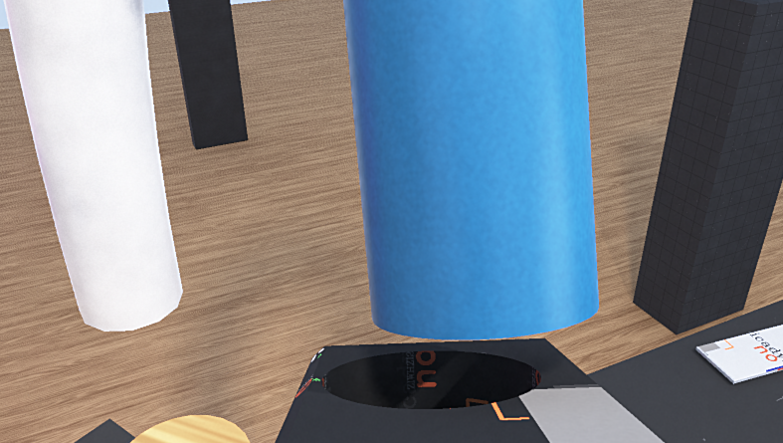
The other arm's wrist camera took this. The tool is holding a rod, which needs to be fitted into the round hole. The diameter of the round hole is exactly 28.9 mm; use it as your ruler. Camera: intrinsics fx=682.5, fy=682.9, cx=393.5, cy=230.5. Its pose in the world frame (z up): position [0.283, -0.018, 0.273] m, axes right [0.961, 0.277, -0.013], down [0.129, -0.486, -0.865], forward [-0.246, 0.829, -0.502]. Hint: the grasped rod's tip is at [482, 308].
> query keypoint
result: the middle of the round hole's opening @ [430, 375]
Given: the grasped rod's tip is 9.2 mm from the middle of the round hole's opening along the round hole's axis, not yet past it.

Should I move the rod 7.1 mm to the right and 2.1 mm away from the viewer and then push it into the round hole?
Not yet. That move goes the wrong way. Swing the rod's rear end 3° to the right and 4° away from the viewer, pivoting on its tip. Move the rod 7.1 mm to the left and 2.1 mm away from the viewer. Then guide it straight in.

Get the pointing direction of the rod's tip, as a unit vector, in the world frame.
[0.18, -0.37, -0.91]

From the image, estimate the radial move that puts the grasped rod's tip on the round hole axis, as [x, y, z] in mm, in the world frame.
[-7.3, 0.3, -1.4]

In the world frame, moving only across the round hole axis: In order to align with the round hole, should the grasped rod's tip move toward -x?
yes
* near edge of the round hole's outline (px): [426, 409]
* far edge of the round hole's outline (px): [433, 350]
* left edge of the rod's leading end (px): [373, 315]
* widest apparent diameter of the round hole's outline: 219 px
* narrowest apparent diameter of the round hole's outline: 58 px
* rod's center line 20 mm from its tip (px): [471, 152]
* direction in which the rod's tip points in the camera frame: [0.08, 0.99, 0.11]
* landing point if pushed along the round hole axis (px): [484, 379]
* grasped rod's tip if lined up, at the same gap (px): [428, 307]
